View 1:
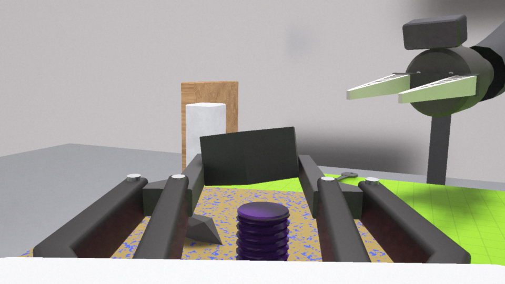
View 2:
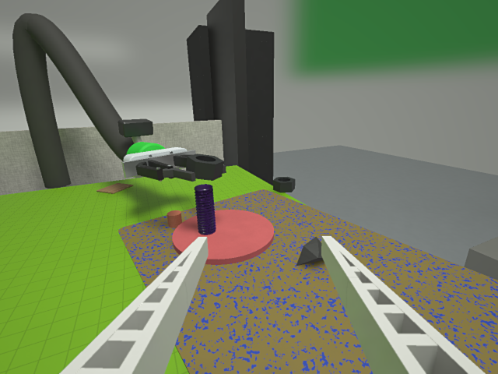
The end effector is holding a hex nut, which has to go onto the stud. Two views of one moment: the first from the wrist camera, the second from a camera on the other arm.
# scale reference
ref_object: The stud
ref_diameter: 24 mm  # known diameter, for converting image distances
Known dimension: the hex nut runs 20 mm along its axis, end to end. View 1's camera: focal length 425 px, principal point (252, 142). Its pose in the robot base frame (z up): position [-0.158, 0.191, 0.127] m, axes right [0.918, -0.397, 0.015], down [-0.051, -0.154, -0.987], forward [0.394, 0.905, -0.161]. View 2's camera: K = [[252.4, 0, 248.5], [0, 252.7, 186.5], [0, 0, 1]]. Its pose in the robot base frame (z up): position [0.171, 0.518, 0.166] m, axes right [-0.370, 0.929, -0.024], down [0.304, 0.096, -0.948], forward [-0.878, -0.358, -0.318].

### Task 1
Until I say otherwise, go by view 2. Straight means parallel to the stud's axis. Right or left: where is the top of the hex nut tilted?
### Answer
right
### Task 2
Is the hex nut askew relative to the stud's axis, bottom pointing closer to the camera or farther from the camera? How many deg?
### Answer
Farther, 4 degrees
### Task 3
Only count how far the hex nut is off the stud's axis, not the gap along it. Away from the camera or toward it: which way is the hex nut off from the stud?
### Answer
away
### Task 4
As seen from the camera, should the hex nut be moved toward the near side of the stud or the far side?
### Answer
near
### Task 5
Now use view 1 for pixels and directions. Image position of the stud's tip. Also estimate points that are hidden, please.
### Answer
(263, 208)
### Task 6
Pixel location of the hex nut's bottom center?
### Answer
(254, 179)
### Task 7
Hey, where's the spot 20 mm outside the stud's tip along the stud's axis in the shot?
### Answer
(264, 164)
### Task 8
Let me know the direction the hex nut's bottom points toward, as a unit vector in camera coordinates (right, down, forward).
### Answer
[0.11, 0.99, 0.01]
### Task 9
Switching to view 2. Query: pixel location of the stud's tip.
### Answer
(203, 186)
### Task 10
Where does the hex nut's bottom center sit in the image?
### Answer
(204, 174)
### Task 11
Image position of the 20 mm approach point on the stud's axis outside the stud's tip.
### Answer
(202, 171)
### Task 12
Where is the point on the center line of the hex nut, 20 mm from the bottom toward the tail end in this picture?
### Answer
(205, 159)
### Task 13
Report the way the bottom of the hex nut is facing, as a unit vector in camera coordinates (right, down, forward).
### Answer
[-0.17, 0.93, 0.34]
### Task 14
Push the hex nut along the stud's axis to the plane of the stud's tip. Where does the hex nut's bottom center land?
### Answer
(204, 185)
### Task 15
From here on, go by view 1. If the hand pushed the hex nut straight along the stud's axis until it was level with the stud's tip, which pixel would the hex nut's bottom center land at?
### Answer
(253, 210)
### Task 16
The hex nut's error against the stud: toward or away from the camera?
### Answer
Toward
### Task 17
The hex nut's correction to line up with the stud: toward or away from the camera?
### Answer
Away
